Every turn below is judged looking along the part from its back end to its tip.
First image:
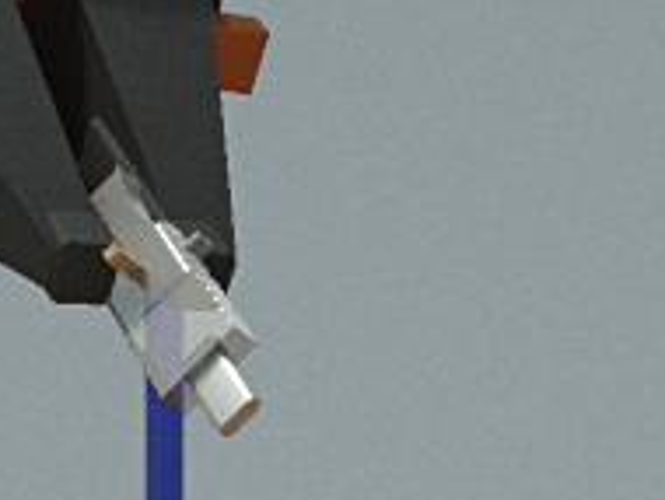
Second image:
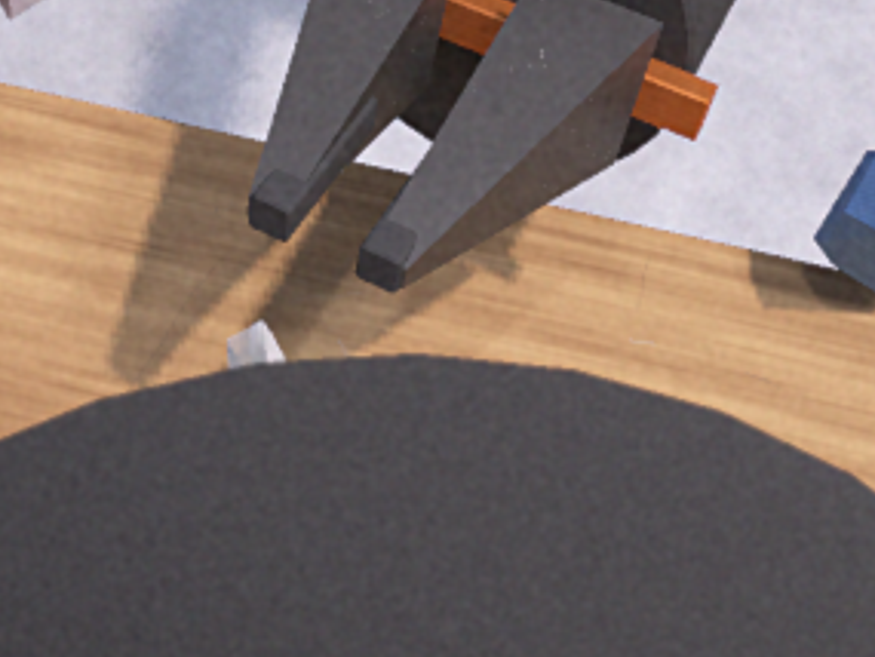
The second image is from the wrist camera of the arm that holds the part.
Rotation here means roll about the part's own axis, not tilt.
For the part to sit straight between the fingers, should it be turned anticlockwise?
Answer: no
